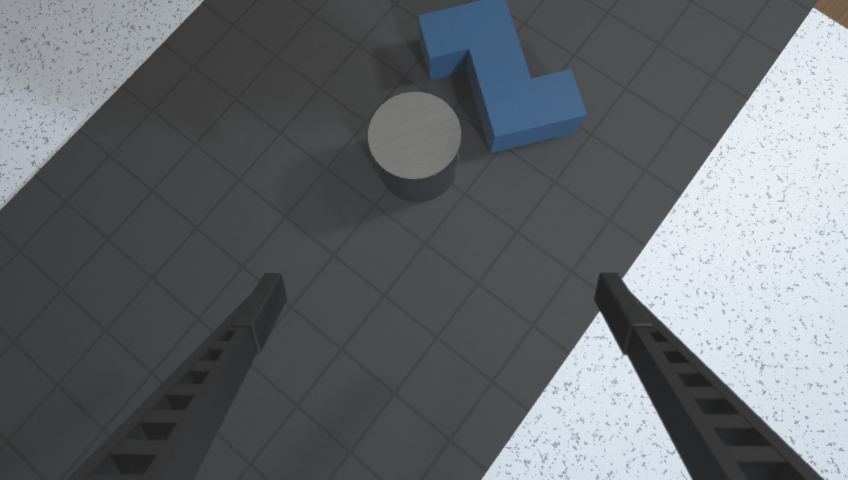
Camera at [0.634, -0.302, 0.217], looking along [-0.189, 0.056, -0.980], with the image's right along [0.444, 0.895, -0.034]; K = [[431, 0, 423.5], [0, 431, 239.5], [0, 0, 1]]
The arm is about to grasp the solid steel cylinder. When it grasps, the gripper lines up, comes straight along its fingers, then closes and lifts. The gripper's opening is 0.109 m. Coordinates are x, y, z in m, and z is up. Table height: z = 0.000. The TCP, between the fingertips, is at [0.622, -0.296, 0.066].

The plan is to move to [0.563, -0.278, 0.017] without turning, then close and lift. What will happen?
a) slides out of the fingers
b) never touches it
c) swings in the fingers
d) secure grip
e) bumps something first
d

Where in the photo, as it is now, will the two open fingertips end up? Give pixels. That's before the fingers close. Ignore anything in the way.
[306, 172] and [529, 170]

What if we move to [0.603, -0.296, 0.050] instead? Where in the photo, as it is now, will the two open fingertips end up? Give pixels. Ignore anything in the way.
[281, 248] and [556, 247]
